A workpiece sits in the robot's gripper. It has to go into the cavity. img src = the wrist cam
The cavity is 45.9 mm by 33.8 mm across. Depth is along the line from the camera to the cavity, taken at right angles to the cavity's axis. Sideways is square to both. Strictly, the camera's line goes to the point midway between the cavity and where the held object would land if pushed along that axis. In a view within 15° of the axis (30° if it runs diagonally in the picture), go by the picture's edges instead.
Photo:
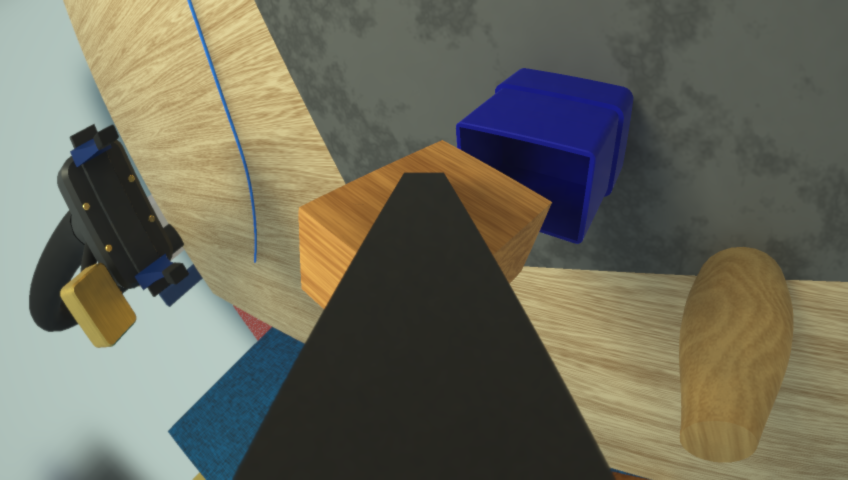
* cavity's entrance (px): (520, 183)
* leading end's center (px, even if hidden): (484, 205)
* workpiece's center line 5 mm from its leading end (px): (475, 211)
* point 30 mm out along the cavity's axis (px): (479, 234)
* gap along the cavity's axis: 1.27 cm
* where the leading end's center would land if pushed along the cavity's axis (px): (500, 186)
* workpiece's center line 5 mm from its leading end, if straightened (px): (477, 213)
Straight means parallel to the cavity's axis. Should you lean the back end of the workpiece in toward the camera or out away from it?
away
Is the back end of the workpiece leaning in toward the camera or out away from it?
toward
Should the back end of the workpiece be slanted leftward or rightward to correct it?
It should be slanted rightward.
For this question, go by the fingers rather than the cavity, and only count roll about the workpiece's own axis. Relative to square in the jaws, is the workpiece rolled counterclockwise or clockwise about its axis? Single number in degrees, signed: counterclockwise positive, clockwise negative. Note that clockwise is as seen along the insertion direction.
-13
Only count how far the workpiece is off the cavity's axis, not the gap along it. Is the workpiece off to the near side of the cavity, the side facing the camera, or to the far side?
far
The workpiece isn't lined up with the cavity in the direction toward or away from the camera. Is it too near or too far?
Too far
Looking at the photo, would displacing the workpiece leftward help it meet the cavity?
No
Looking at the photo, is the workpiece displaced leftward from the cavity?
Yes
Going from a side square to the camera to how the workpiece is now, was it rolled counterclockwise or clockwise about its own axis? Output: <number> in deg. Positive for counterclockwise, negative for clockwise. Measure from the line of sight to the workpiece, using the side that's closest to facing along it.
30
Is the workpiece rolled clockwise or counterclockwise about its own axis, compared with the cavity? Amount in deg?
clockwise, 13°
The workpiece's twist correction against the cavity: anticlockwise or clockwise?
The twist correction is anticlockwise.
